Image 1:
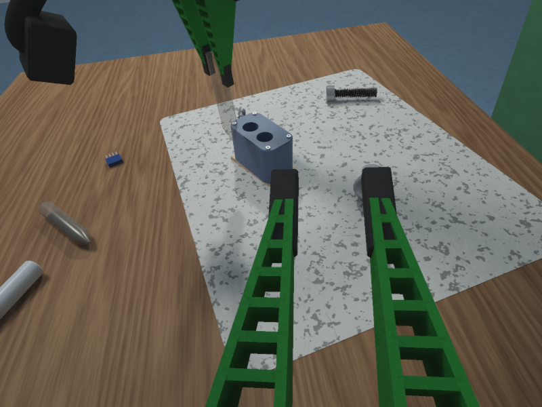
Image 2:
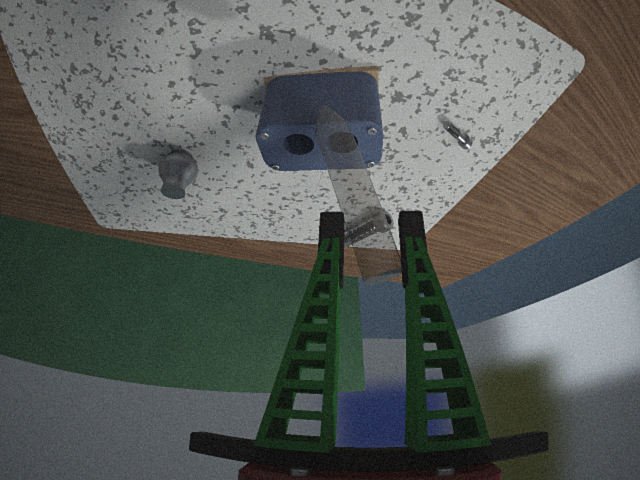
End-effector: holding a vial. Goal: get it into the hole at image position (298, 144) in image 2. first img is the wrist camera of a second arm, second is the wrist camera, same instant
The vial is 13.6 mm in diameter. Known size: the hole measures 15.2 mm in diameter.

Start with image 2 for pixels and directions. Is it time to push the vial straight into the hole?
Not yet. Swing the vial's tail end 18° left and 2° closer to the camera, pivoting on its leading end. Shift the vial 9.7 mm left and 27.0 mm farther from the camera. Then push it straight in.
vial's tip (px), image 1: [232, 138]
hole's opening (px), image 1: [264, 136]
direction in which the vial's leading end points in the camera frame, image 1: [0.15, 0.86, 0.49]
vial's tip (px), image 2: [323, 108]
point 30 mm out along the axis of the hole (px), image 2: [292, 196]
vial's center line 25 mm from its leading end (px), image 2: [341, 153]
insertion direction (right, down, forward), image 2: [0.04, -0.90, 0.43]
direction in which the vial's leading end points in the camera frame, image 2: [-0.26, -0.89, 0.37]
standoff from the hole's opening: 2.4 mm
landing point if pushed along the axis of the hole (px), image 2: [323, 104]
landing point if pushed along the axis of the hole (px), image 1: [233, 141]

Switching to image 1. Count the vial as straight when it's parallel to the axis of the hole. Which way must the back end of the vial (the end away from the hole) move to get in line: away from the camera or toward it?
Toward it

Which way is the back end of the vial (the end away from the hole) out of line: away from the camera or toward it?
Away from the camera
